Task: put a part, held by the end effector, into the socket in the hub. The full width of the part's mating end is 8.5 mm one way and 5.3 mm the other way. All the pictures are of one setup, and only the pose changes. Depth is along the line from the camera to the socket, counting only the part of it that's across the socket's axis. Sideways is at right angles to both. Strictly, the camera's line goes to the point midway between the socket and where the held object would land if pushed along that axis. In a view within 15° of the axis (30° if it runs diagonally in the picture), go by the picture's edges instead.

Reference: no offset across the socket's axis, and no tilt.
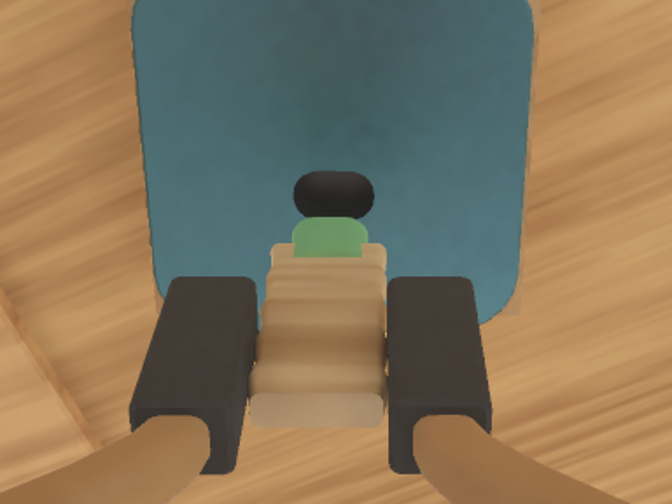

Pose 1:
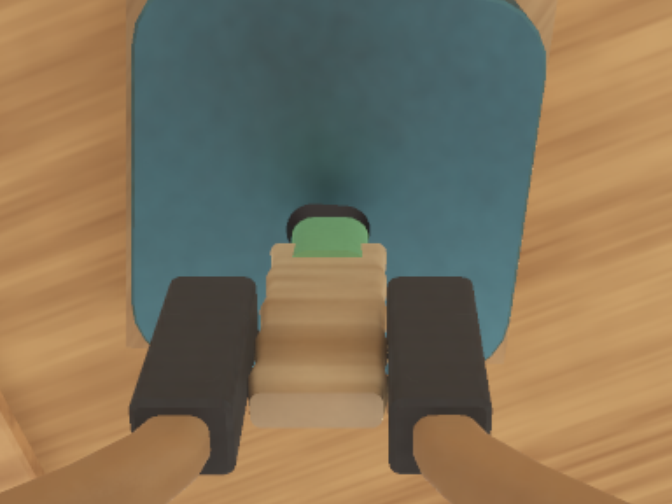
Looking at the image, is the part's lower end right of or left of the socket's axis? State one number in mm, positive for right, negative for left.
0
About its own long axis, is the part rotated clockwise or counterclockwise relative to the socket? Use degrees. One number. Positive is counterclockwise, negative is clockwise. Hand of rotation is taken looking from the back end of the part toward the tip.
5
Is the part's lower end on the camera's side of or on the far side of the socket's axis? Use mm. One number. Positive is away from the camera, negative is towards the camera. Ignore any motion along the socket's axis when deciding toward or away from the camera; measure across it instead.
-1
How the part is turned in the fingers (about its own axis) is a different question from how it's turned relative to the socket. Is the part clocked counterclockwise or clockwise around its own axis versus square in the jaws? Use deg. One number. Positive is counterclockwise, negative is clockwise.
0
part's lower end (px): (330, 237)
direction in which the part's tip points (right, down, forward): [-0.02, -0.43, 0.90]

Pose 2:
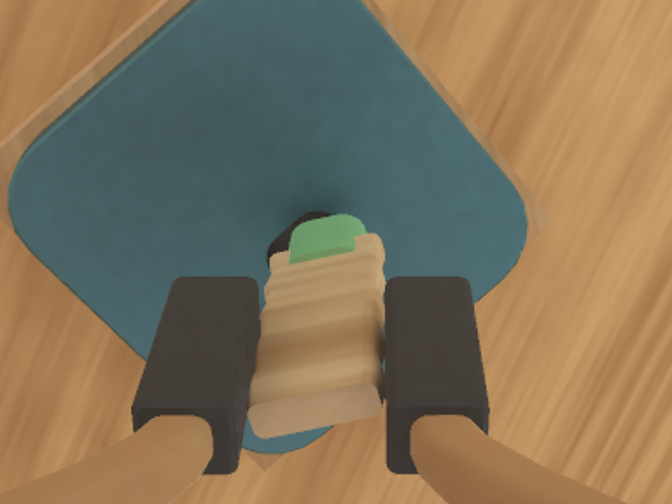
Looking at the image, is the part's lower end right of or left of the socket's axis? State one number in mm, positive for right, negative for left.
3
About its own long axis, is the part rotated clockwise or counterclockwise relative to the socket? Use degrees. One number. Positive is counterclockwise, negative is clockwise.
-26
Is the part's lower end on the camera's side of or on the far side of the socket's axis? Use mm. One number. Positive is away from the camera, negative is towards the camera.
-1
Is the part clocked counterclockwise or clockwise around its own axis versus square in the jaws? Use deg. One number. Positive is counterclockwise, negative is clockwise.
14
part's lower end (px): (329, 237)
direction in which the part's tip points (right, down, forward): [-0.02, -0.43, 0.90]

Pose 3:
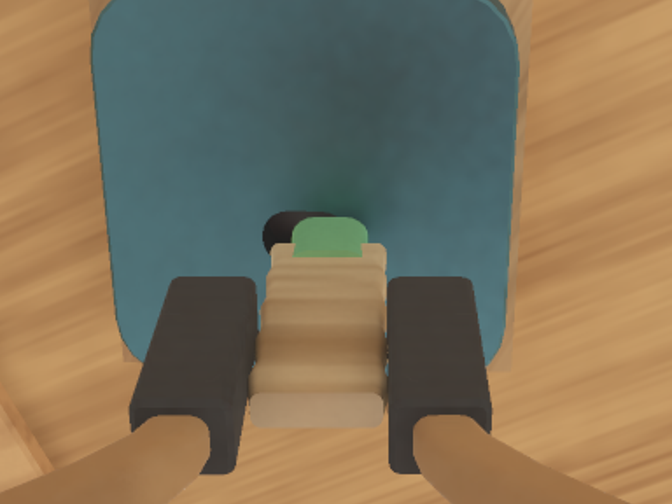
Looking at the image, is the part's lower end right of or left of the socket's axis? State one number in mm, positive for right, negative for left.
3
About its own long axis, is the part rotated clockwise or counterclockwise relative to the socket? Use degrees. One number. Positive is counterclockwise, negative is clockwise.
0
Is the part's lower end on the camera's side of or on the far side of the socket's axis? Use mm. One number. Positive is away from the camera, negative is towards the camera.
-1
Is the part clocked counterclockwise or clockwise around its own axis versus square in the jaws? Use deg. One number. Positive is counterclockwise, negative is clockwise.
0
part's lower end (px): (330, 237)
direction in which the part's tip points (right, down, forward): [-0.02, -0.43, 0.90]
